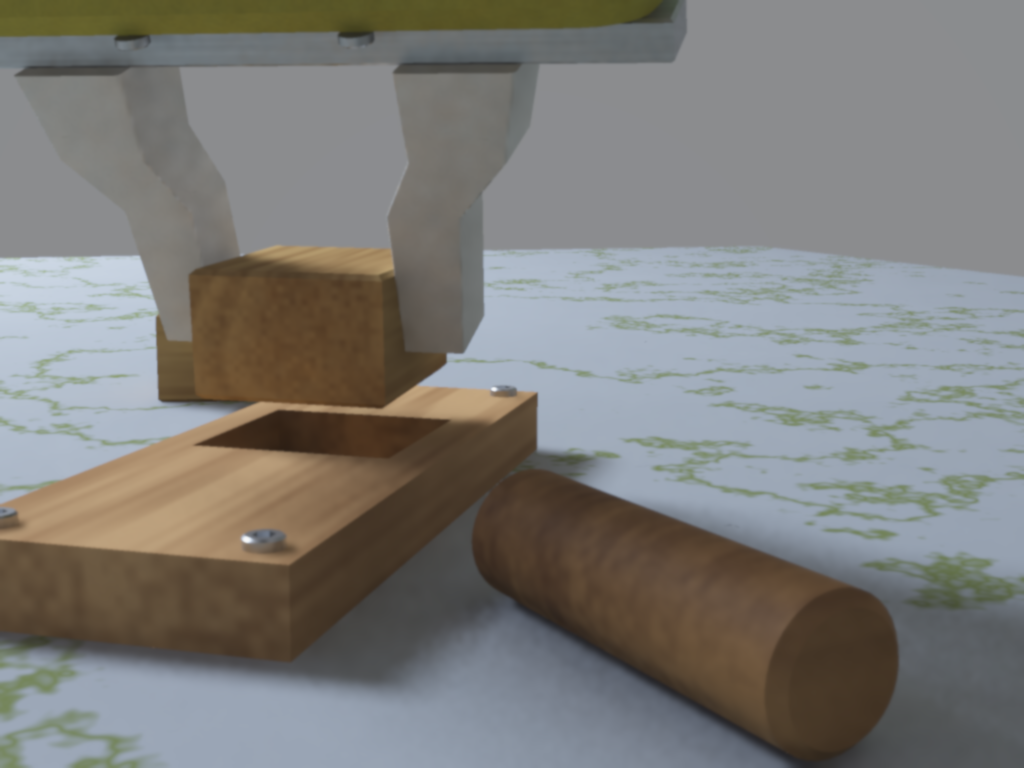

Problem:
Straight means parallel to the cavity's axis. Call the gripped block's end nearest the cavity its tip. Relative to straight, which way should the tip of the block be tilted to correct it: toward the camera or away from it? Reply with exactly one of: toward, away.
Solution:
toward
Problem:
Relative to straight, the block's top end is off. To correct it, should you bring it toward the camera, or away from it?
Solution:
away
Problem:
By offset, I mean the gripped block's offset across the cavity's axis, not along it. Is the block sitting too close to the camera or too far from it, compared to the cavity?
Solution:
Too far
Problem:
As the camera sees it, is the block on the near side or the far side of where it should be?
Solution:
the far side
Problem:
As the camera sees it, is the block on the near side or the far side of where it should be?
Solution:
the far side
